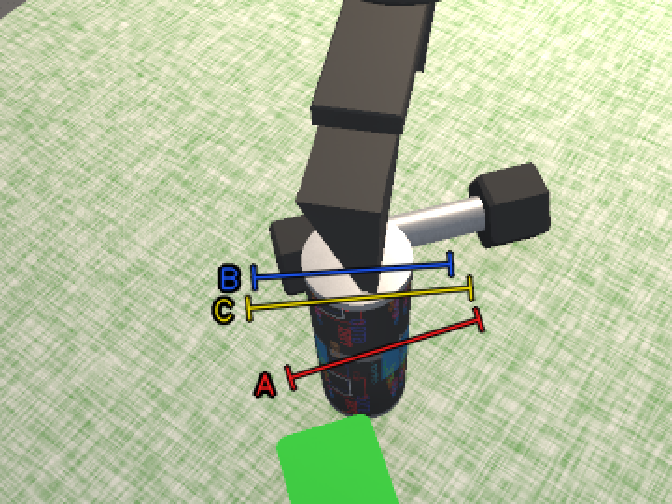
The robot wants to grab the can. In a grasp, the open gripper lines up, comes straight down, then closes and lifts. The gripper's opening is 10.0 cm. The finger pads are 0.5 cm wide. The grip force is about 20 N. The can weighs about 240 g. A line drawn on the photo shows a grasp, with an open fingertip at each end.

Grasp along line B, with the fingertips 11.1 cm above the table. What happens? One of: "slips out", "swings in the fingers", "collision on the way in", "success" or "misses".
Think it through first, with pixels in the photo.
Open fingertips: (254, 277) and (450, 264)
Way in: clear.
The fingers overlap it by 2.3 cm from their tips.
Width at the pads: 5.0 cm
Once gripped, the pads press on it about 15° from head-on.
Weight: about 240 g
Center of mass: (361, 328), 0.9 cm horizontally from the middle of where it's gripped
The pads can hold that.
Answer: success
